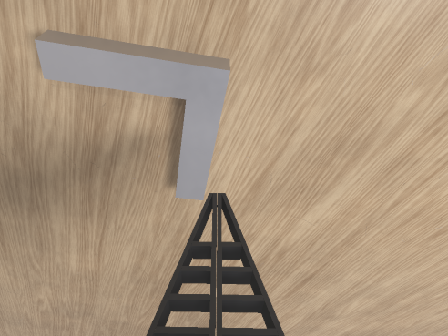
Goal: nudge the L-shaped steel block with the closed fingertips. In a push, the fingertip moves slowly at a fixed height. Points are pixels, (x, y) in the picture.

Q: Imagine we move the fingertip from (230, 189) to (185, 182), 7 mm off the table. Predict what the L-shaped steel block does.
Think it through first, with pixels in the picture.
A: In the picture, it goes mostly left.
The center of mass is at (168, 111).
The push's line passes below the center of mass.
Pushing left, below the center of mass, turns it clockwise.
Answer: It slides, and turns clockwise by about 15° (seen from above).
